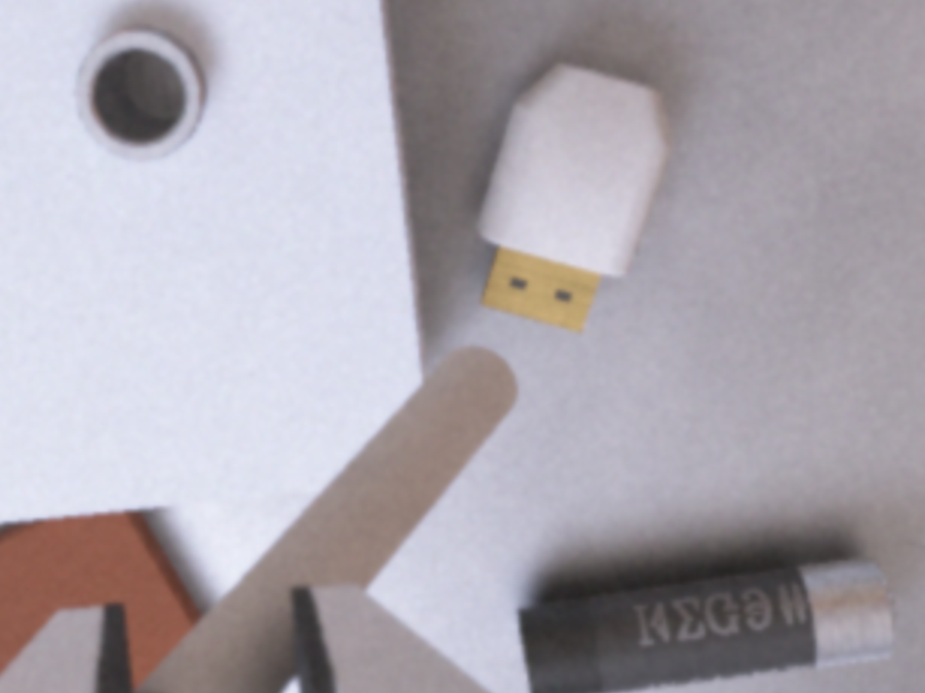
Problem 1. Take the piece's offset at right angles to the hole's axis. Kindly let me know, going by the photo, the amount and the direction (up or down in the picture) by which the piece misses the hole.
Down, 31 mm
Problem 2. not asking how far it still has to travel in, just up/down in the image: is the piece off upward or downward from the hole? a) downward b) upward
a
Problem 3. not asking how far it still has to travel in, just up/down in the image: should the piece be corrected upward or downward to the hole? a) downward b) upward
b
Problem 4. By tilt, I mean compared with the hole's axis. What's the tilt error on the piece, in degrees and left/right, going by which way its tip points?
22° right
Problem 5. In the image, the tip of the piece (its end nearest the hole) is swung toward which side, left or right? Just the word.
right
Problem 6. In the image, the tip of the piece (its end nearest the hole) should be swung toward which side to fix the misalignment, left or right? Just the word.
left
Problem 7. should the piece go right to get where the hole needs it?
no
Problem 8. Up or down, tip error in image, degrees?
Up 9°
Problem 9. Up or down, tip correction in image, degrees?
Down 9°
